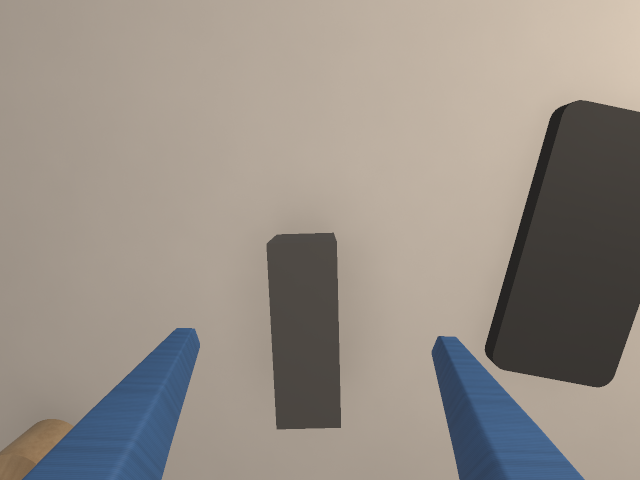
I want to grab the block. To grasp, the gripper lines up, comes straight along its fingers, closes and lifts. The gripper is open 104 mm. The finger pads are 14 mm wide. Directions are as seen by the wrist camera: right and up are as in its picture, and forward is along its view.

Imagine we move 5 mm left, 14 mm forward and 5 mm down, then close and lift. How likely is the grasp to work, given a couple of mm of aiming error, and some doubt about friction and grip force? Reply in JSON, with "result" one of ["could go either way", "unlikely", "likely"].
{"result": "could go either way"}
